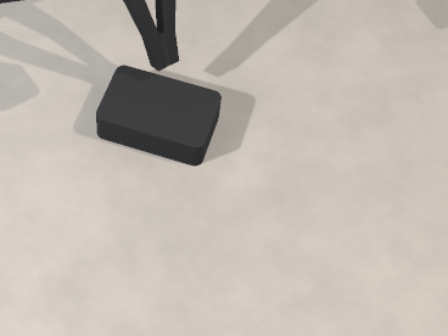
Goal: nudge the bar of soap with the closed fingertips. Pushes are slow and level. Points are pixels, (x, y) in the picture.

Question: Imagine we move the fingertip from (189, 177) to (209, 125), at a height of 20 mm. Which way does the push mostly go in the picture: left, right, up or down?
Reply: up

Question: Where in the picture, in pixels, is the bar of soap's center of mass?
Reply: (158, 114)

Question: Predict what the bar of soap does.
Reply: It slides, and turns counterclockwise by about 30° (seen from above).
